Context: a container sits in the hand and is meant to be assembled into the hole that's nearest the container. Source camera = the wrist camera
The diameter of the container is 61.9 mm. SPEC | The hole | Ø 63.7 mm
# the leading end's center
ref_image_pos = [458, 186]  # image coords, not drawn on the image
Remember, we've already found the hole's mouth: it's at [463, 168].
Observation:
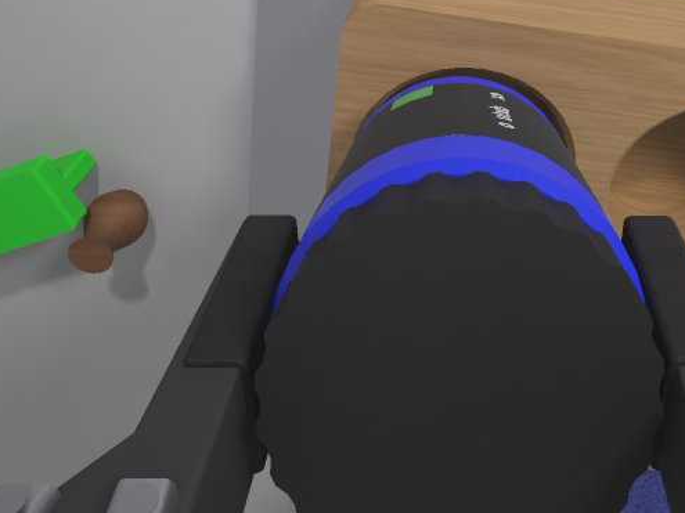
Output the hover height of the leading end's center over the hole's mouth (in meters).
0.0157 m

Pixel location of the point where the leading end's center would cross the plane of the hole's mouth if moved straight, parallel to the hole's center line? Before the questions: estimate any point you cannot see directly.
[458, 153]

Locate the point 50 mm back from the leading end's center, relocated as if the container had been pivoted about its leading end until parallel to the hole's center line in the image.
[458, 334]

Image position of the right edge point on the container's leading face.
[562, 184]

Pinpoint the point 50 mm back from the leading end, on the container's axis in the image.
[459, 269]

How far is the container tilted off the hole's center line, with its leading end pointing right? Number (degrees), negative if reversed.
0

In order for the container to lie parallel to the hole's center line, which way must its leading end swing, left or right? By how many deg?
0°

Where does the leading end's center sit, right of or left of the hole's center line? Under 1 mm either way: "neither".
left

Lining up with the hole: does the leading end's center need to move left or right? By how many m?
right, 0.0015 m

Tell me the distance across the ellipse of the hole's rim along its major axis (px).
212 px

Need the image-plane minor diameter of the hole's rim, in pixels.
177 px

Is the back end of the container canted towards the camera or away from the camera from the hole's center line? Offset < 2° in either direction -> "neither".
towards

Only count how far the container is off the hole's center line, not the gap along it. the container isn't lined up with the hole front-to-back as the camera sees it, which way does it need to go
back, away from the camera

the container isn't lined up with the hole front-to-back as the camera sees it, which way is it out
forward, toward the camera

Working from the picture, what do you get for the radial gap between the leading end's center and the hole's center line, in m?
0.0055 m
